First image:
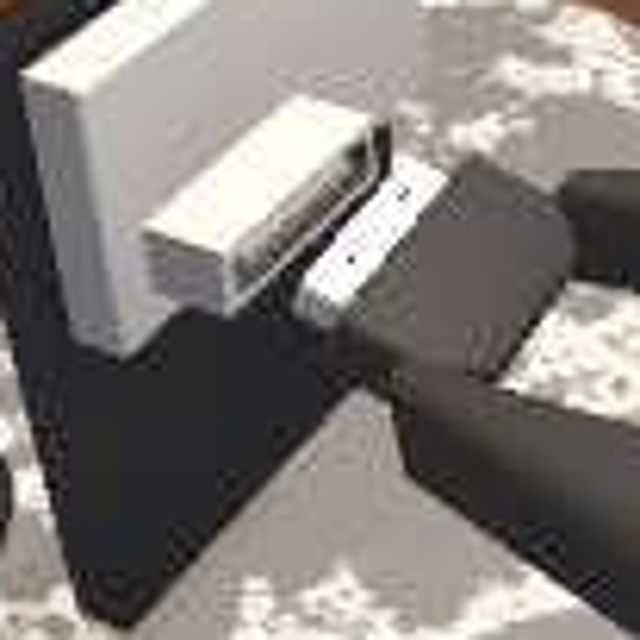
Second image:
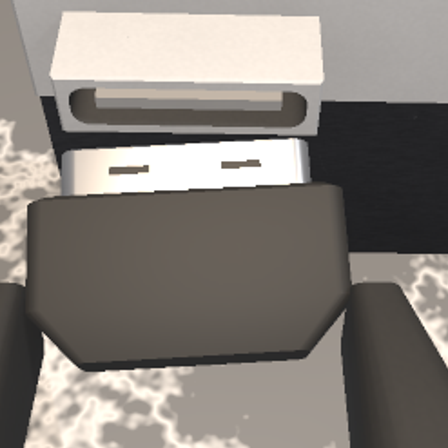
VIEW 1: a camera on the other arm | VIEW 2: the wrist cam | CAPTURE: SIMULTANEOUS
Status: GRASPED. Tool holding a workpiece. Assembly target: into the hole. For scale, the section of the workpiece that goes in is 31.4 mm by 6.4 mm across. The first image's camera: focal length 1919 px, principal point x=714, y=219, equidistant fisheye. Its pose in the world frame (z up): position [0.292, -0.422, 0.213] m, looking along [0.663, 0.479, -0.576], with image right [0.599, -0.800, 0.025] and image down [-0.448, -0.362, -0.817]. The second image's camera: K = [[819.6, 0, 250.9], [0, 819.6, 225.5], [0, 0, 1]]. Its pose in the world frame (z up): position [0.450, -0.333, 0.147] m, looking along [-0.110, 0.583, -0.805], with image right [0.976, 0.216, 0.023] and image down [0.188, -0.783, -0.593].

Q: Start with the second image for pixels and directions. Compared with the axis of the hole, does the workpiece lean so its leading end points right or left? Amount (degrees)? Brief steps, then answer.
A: Leading end at x=185, y=152
20 mm back along its center line: x=191, y=305
If it were straight, that would be at x=176, y=284
The difference has a component of 16.5 px right
At about 8.51 px/mm, that's 16.5 / 8.51 = 1.9 mm
Its rear end leans asin(1.9 / 20) = 5° that way, so its leading end points left
Answer: left, 5°
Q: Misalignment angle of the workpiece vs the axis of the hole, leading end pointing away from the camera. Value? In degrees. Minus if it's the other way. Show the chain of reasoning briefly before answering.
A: If it were straight, the workpiece would be seen about 49° from end-on
It's seen about 67° from end-on
Its rear end leans 67 - 49 = 18° farther from the camera, so its leading end points closer to the camera
Answer: -18
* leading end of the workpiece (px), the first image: x=353, y=229
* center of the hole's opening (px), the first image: x=304, y=214
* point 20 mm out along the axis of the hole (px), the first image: x=431, y=254
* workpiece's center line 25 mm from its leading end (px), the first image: x=518, y=321
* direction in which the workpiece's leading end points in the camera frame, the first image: [-0.88, -0.47, 0.07]
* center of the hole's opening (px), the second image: x=188, y=108
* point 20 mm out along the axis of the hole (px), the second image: x=180, y=228
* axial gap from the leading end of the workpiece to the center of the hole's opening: 7.9 mm
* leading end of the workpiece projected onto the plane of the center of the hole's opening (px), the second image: x=188, y=108
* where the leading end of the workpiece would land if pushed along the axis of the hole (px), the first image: x=304, y=214
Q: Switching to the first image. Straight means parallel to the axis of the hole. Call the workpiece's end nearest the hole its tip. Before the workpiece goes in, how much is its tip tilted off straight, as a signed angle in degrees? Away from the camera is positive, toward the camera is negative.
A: -16°
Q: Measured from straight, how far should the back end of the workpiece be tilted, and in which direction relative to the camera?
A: 16°, toward the camera
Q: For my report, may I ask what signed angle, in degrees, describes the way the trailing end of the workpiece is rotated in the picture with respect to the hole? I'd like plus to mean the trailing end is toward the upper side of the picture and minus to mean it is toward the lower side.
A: -11°
